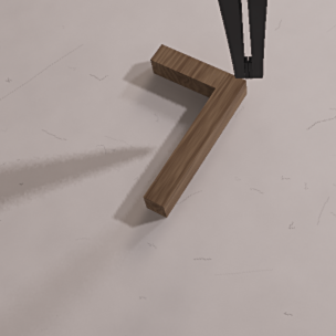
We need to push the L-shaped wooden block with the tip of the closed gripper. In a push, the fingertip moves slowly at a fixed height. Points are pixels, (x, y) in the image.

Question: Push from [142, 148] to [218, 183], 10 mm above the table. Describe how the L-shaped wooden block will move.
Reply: It slides, and turns counterclockwise by about 35° (seen from above).
